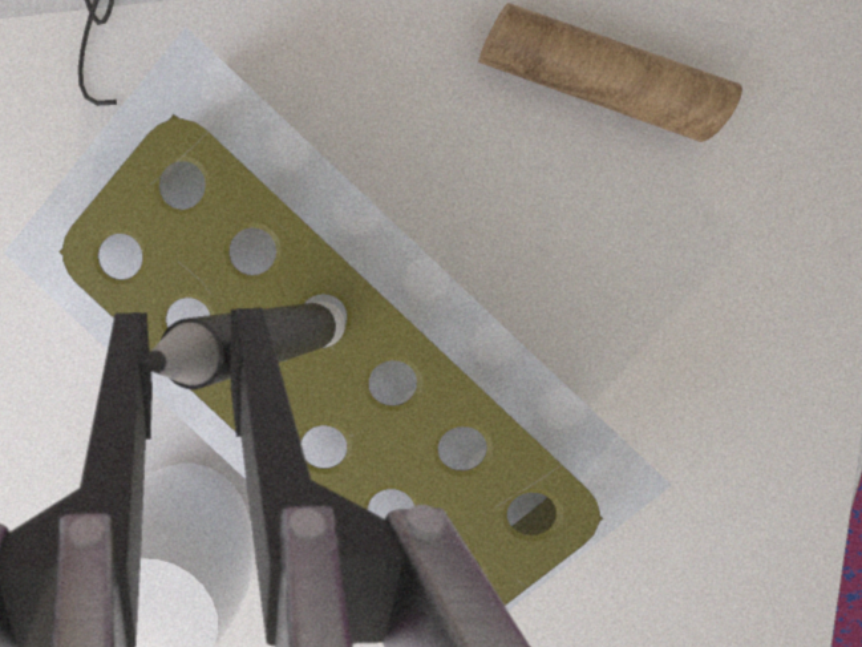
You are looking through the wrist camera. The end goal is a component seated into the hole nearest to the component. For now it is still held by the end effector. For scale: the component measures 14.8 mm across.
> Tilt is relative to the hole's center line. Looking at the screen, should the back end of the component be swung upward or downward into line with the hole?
downward

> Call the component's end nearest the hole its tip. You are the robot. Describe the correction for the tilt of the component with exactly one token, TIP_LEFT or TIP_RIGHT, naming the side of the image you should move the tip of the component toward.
TIP_LEFT

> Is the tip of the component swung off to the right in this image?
Yes.

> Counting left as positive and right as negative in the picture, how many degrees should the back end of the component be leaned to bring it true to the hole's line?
-17°

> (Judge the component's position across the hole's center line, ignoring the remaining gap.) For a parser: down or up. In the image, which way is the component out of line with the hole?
down

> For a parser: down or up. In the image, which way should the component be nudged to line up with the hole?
up
